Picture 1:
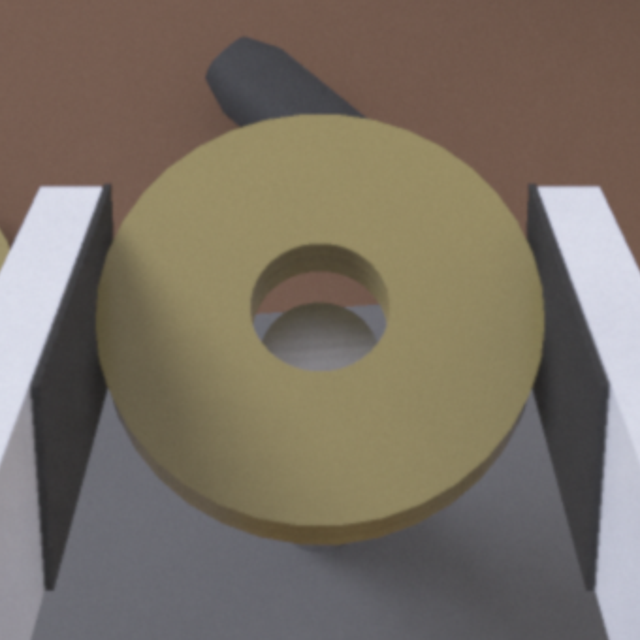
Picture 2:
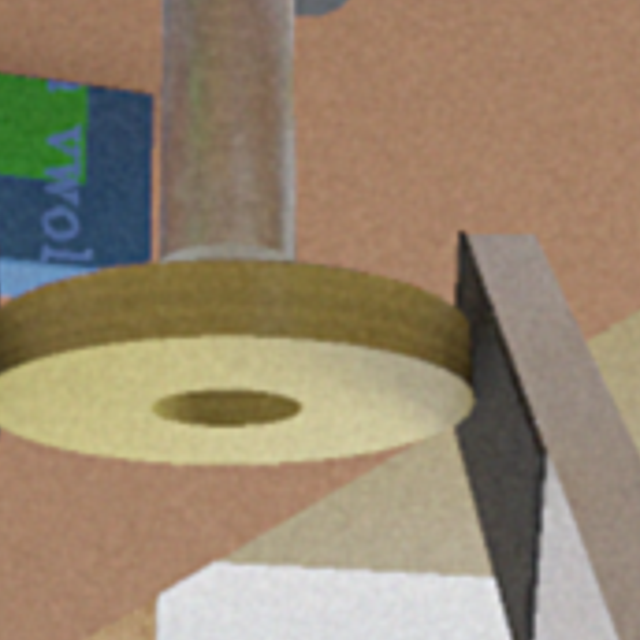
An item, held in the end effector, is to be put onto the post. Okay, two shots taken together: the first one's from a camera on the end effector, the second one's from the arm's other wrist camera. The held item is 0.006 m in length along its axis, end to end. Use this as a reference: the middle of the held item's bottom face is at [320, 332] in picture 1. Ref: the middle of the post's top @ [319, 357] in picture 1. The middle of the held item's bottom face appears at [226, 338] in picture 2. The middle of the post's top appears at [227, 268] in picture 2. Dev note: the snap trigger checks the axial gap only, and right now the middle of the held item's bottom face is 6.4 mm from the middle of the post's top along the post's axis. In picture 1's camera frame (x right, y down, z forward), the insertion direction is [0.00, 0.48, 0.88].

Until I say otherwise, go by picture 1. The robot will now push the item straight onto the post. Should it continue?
Yes. It's lined up and straight, so slide it straight on.
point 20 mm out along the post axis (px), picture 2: [227, 495]
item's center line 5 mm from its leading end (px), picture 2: [227, 394]
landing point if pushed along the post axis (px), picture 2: [226, 268]
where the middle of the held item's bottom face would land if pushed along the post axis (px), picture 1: [320, 357]
